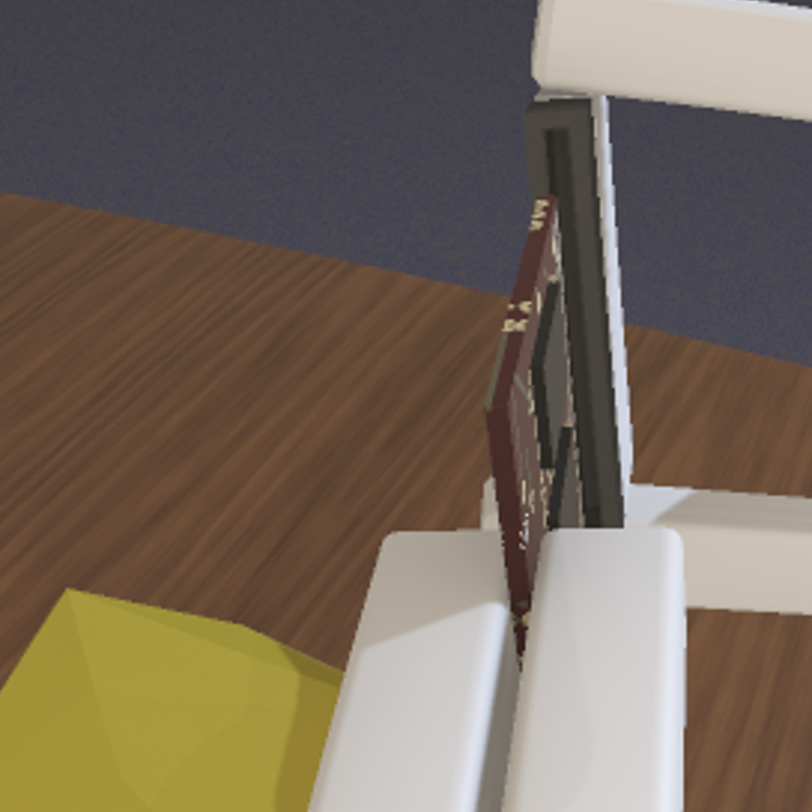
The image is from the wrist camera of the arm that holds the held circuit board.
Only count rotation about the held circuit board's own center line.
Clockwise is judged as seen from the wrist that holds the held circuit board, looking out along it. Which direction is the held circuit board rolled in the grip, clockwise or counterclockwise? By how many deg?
0 degrees
